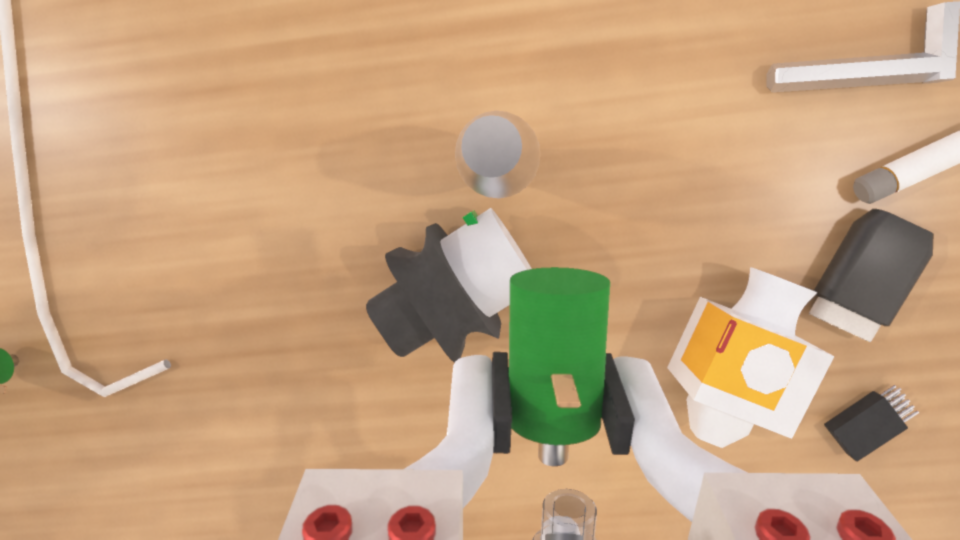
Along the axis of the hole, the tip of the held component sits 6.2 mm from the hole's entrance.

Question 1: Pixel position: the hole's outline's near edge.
[569, 517]

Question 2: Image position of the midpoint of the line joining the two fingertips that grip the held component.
[550, 367]

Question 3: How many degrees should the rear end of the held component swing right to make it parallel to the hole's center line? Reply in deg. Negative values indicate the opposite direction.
1

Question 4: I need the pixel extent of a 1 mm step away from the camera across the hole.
4.5

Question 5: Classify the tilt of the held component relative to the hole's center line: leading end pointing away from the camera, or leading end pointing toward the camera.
toward

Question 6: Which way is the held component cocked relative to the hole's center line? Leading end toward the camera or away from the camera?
toward

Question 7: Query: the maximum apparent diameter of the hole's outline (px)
33

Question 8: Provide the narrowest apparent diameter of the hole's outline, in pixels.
22

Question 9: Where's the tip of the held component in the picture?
[553, 457]

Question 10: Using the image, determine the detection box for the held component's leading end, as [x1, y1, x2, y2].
[537, 448, 568, 466]

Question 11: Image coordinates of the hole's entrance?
[569, 505]

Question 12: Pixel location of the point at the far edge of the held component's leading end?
[553, 448]

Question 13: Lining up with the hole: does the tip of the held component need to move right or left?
right

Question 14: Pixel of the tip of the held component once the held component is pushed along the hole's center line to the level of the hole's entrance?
[551, 489]

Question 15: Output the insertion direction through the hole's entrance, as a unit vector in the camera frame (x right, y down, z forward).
[-0.01, 0.95, 0.32]

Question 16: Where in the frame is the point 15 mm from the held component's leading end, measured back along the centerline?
[556, 371]

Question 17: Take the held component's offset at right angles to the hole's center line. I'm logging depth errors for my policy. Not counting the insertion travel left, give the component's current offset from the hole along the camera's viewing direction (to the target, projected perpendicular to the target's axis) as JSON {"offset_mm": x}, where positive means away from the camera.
{"offset_mm": 3}

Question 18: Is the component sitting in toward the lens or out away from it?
out
